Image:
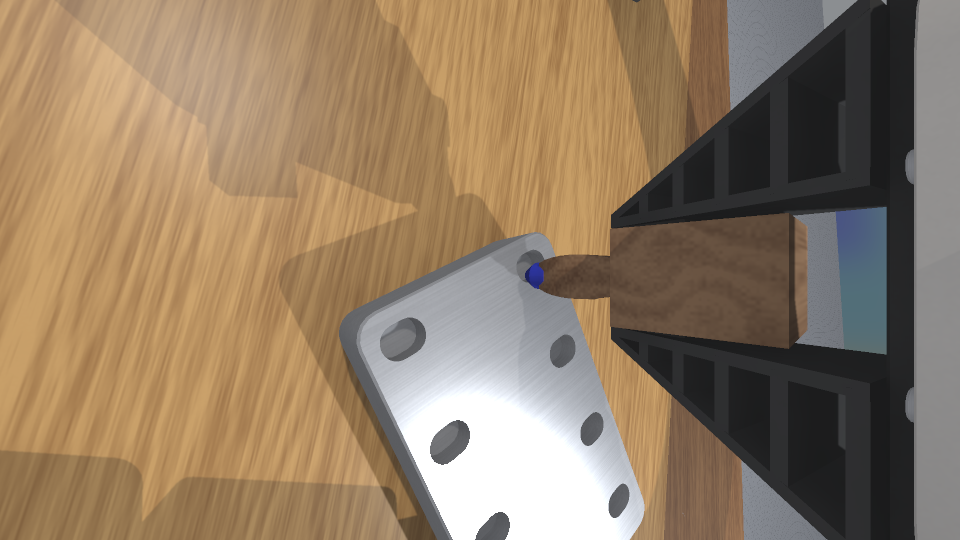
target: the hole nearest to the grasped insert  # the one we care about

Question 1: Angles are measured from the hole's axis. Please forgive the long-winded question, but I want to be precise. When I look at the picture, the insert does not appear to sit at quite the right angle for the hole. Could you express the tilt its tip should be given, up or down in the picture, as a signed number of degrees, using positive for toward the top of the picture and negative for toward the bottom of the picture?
-4°
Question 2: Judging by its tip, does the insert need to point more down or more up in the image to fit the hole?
down
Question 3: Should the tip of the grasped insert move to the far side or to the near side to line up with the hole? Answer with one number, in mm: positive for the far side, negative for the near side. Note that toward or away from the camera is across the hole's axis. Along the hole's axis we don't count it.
3.2
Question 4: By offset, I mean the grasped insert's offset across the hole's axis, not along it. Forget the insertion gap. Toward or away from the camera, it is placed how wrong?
Too much toward the camera
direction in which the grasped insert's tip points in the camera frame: [-0.68, 0.00, 0.74]
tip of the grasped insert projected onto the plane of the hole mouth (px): [526, 275]
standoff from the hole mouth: 2.5 mm
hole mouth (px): [531, 266]
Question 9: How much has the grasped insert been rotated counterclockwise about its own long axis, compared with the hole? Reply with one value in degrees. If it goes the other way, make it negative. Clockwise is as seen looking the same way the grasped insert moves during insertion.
-23
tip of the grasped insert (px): [530, 275]
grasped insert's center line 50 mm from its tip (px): [657, 277]
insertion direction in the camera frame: [-0.54, 0.07, 0.84]
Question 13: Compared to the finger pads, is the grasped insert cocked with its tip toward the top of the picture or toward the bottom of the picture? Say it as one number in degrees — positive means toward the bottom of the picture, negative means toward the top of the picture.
0
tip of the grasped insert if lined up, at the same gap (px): [535, 265]
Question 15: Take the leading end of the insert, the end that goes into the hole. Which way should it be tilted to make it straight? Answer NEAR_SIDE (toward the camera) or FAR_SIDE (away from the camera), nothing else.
FAR_SIDE
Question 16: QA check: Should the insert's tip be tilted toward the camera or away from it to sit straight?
The tip should be tilted 10° away from the camera.
